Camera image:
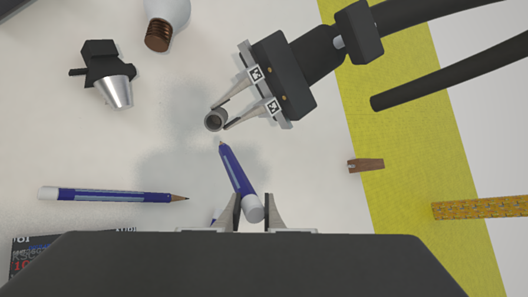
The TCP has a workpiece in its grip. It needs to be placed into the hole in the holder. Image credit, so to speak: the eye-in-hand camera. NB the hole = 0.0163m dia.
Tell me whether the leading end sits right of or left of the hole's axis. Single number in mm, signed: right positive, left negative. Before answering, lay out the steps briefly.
Leading end at [220, 141], hole at [213, 122]
Gap along the axis ≈ 41.4 mm
Pushed straight in, it lands at [226, 130]
Its miss has a component of 12.1 px right
Scale that way ≈ 0.97 px/mm
Offset = 12.1 / 0.97 = 12.5 mm
So: 12.5

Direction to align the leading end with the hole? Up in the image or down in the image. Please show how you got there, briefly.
Leading end at [220, 141], hole at [213, 122]
Gap along the axis ≈ 41.4 mm
Pushed straight in, it lands at [226, 130]
Its miss has a component of 8.2 px down in the image
Scale that way ≈ 0.95 px/mm
Offset = 8.2 / 0.95 = 8.6 mm
So: up

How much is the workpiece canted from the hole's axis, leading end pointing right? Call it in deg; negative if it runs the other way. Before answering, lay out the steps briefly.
Leading end at [220, 141]
50 mm back along its center line: [229, 159]
If it were straight, that would be at [210, 160]
The difference has a component of 18.4 px right
At about 1.35 px/mm, that's 18.4 / 1.35 = 13.6 mm
Its rear end leans asin(13.6 / 50) = 16° that way, so its leading end points left
So: -16

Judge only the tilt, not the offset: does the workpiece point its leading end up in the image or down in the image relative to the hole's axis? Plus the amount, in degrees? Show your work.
Leading end at [220, 141]
50 mm back along its center line: [229, 159]
If it were straight, that would be at [210, 160]
The difference has a component of 0.6 px up in the image
At about 1.28 px/mm, that's 0.6 / 1.28 = 0.5 mm
Its rear end leans asin(0.5 / 50) = 1° that way, so its leading end points down in the image
So: down, 1°

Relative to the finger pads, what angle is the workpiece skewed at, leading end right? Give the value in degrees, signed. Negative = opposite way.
-16

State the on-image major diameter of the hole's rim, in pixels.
16 px

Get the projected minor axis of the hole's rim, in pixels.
15 px

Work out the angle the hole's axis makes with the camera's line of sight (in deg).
16°

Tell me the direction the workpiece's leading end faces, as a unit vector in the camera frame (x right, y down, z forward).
[-0.27, -0.28, 0.92]
